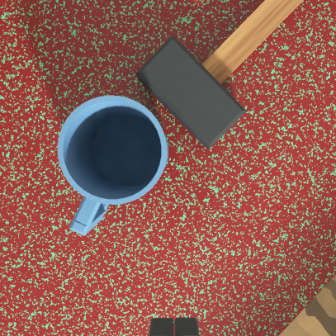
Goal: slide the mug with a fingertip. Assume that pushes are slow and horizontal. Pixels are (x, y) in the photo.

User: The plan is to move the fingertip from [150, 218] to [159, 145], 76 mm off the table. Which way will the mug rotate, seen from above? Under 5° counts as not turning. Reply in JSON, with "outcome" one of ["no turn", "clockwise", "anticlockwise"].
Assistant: {"outcome": "anticlockwise"}
